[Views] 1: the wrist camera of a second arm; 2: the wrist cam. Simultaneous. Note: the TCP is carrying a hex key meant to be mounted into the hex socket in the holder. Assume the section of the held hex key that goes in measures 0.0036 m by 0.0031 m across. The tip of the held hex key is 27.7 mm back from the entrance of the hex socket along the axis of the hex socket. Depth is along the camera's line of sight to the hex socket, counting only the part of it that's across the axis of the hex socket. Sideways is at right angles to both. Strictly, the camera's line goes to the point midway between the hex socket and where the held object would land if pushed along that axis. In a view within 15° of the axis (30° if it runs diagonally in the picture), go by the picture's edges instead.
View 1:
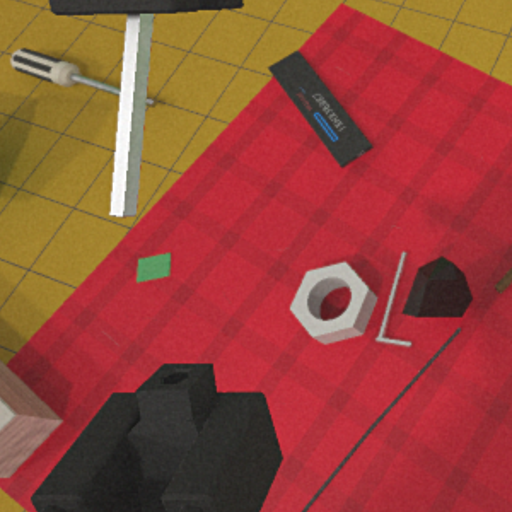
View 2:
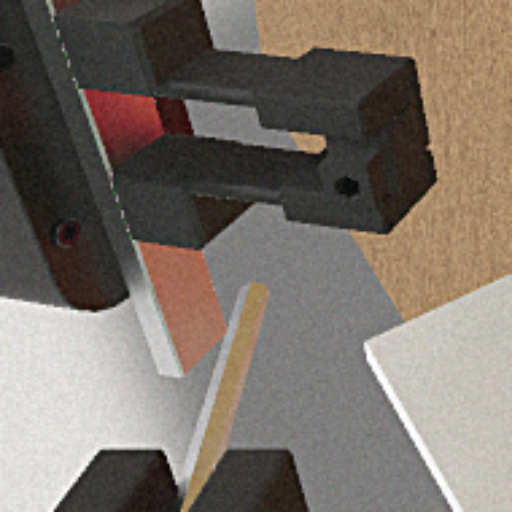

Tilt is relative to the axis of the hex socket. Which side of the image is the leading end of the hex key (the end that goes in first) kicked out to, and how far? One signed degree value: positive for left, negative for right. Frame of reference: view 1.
12°
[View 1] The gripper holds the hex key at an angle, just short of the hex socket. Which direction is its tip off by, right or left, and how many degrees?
Left, 12 degrees
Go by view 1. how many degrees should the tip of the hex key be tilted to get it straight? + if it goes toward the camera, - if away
-5°
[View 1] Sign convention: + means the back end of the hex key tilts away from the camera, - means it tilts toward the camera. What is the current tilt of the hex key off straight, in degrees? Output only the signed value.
+5
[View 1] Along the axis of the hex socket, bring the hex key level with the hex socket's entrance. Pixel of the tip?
(153, 380)
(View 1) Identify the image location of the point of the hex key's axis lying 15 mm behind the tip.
(132, 114)
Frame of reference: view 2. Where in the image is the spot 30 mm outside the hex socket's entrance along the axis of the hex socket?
(260, 319)
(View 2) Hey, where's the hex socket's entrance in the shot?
(347, 188)
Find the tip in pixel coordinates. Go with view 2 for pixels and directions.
(255, 289)
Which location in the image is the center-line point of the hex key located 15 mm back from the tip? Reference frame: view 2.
(227, 382)
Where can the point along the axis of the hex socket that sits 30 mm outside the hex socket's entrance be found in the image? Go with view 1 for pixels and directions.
(145, 198)
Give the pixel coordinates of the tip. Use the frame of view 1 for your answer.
(123, 215)
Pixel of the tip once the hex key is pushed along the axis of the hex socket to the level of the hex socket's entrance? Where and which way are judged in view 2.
(337, 172)
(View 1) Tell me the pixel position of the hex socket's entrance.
(175, 376)
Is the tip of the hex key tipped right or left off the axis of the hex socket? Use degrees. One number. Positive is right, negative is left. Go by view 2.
-13
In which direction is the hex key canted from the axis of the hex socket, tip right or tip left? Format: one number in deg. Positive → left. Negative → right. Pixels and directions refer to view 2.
13
